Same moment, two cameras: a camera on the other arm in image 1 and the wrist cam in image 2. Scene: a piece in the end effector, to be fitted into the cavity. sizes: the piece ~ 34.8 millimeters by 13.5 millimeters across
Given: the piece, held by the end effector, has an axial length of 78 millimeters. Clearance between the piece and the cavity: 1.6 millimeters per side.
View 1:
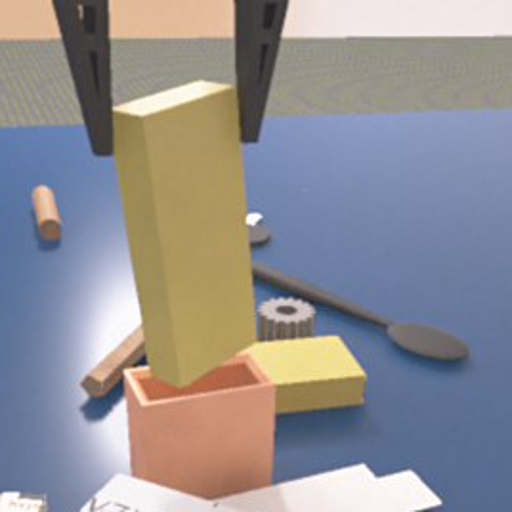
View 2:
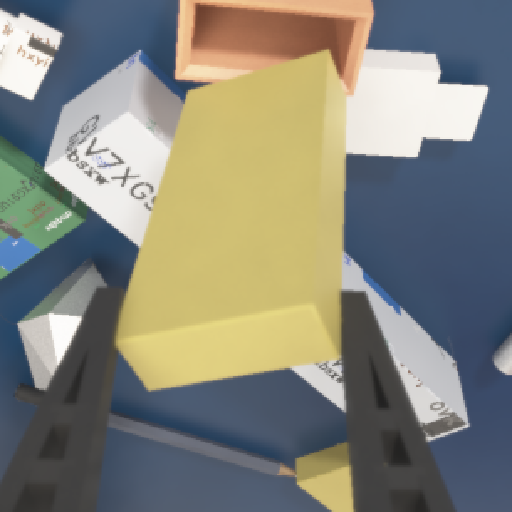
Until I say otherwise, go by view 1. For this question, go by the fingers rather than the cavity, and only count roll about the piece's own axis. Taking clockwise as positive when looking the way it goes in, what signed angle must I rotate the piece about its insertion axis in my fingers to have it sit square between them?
23°
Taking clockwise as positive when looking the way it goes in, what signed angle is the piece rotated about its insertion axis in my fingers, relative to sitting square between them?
-23°
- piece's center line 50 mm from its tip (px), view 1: (185, 203)
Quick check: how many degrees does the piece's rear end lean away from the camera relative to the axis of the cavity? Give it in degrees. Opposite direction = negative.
0
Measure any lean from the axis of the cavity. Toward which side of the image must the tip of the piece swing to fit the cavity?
Left
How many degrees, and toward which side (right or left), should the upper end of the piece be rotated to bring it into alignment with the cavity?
6° to the right
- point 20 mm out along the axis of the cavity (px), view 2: (271, 95)
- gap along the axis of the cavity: 10 mm
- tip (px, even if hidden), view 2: (266, 93)
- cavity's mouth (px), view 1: (199, 377)
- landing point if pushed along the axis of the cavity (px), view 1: (205, 386)
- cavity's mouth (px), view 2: (271, 47)
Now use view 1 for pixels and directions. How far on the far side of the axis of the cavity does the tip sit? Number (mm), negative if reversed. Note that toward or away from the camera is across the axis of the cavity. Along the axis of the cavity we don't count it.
-6
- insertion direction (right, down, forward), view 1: [-0.06, 0.81, 0.58]
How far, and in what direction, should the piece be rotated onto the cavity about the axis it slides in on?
28 degrees clockwise
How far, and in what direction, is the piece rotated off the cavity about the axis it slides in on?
28 degrees counterclockwise
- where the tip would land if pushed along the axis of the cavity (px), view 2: (266, 70)
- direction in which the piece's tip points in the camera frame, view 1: [0.05, 0.81, 0.59]
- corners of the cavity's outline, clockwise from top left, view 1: (135, 373), (245, 357), (263, 380), (149, 398)
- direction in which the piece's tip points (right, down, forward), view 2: [0.12, -0.65, 0.75]
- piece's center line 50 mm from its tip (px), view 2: (243, 235)
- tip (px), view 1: (205, 359)
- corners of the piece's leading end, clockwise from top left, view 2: (191, 91), (327, 50), (344, 95), (212, 132)
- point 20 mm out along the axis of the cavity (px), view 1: (198, 321)
